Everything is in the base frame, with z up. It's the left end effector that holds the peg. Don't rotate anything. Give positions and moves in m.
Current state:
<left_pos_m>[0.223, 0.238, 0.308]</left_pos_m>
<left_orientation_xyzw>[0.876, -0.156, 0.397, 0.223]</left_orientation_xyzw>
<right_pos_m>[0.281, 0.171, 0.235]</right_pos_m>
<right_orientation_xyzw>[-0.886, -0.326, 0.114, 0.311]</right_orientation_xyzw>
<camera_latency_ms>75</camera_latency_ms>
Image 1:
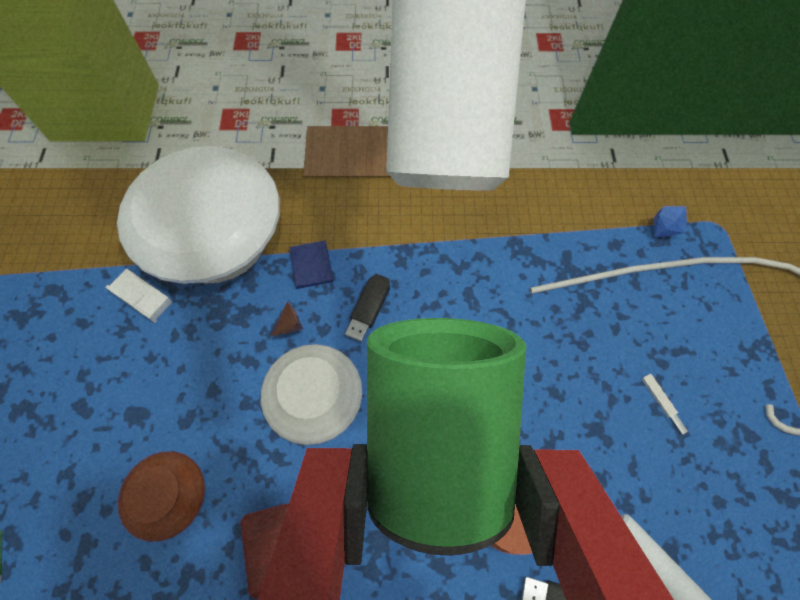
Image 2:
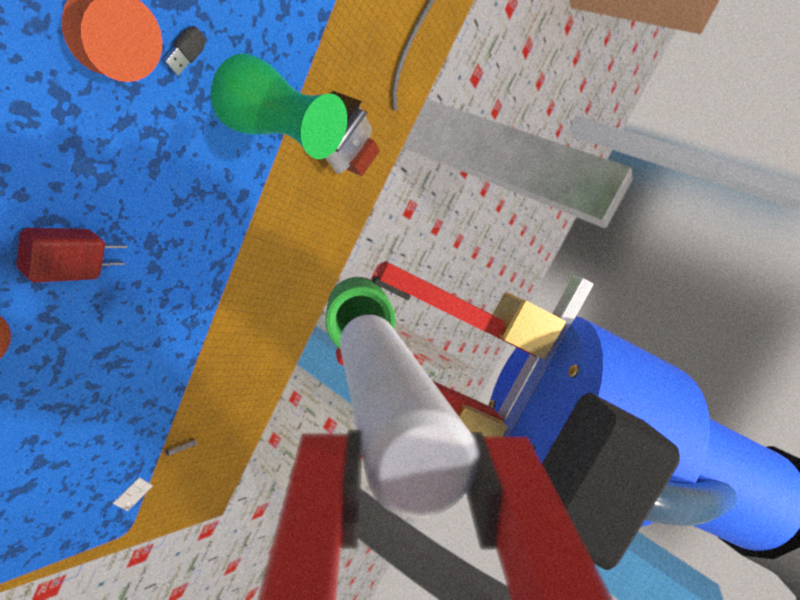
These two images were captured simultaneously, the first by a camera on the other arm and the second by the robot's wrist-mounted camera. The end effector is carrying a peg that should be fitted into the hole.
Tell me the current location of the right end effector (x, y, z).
[0.281, 0.171, 0.235]
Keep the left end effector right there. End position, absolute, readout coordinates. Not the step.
[0.223, 0.238, 0.308]
